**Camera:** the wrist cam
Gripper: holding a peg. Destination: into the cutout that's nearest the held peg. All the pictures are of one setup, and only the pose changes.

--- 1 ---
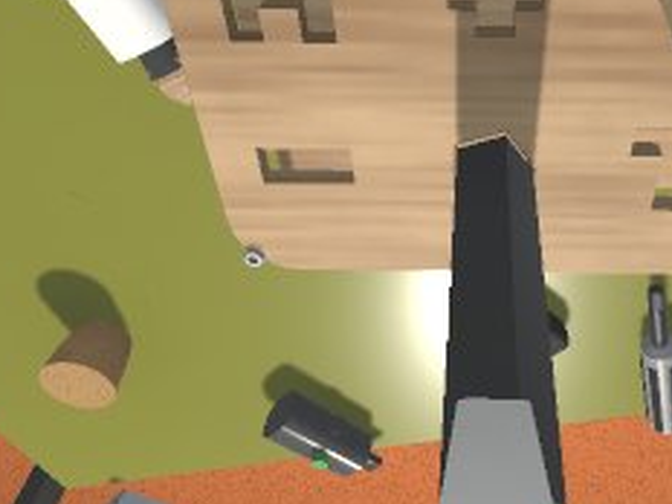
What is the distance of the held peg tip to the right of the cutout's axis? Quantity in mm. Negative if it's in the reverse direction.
0

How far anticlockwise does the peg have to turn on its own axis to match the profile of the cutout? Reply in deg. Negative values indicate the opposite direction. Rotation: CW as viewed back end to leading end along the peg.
0
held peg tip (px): (491, 169)
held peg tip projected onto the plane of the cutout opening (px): (491, 169)
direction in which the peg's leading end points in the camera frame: [0.01, -0.66, 0.75]

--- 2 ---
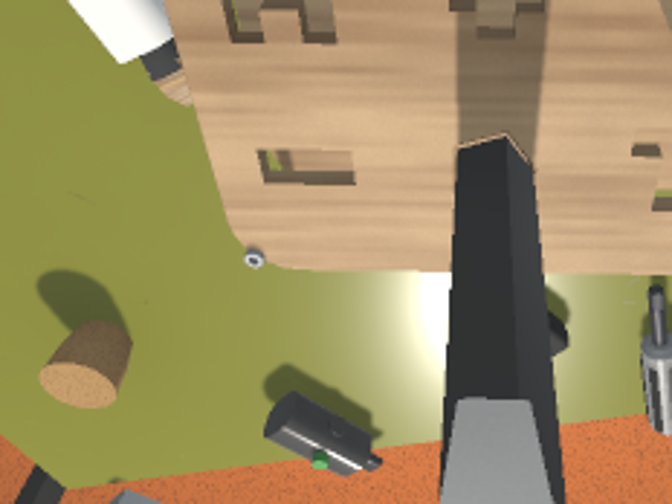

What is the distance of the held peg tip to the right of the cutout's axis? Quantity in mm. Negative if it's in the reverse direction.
0

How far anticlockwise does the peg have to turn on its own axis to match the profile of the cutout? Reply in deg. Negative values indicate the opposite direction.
0
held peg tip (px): (491, 170)
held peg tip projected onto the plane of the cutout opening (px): (491, 169)
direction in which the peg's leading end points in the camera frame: [0.02, -0.66, 0.75]
